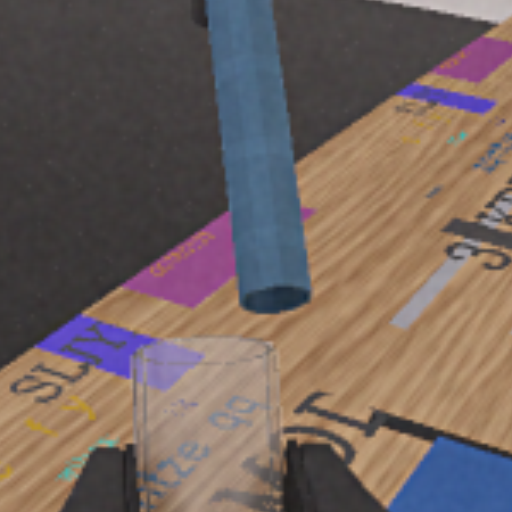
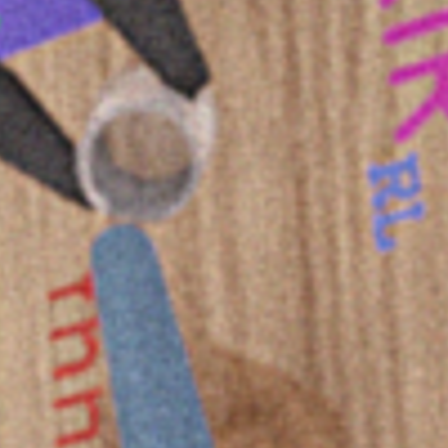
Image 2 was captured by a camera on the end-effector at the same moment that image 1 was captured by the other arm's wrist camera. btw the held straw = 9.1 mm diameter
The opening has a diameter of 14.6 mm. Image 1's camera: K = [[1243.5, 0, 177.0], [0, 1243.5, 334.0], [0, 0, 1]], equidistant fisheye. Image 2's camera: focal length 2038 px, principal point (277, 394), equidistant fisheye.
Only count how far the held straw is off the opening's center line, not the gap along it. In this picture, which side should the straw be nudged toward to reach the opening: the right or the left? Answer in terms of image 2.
It should be nudged toward the right.
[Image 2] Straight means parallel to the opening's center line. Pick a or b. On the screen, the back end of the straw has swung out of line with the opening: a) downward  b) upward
a
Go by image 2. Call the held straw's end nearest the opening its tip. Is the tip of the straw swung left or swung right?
It's swung left.
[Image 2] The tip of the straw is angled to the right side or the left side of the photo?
It is angled to the left side.
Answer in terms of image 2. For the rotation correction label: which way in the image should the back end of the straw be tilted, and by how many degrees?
Left, 8°
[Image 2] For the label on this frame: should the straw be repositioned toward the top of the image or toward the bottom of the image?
Top
